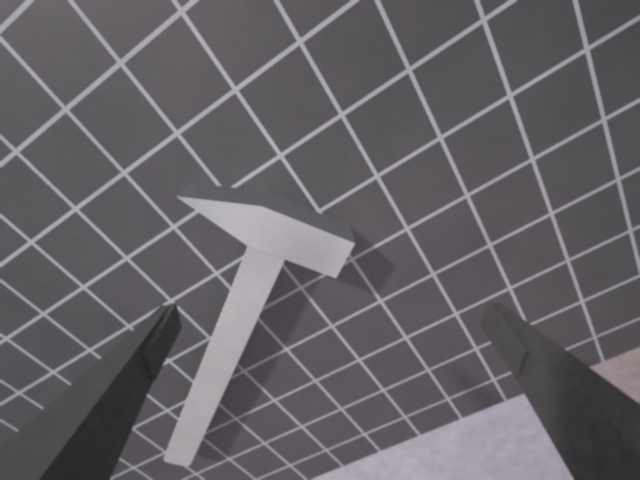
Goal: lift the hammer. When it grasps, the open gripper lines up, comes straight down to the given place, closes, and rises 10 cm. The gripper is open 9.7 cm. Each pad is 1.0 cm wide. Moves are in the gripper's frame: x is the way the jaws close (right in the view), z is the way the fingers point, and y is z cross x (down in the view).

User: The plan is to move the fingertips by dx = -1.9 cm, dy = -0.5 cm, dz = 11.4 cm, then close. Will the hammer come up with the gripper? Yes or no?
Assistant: No

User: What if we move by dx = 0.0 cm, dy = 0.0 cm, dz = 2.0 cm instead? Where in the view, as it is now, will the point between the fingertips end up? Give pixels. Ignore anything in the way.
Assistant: (330, 280)

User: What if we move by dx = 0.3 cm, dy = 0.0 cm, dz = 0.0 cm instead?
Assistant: (342, 314)

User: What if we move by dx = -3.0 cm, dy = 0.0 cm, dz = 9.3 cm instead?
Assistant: (270, 208)

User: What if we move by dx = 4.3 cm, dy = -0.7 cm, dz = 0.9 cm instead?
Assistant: (457, 280)

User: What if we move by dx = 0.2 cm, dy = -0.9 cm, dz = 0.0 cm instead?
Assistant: (339, 290)

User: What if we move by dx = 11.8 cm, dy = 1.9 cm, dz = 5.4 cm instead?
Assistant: (561, 274)

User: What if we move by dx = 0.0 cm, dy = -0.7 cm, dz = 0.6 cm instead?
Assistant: (332, 287)

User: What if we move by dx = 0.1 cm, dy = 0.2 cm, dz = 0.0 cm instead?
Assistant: (337, 319)
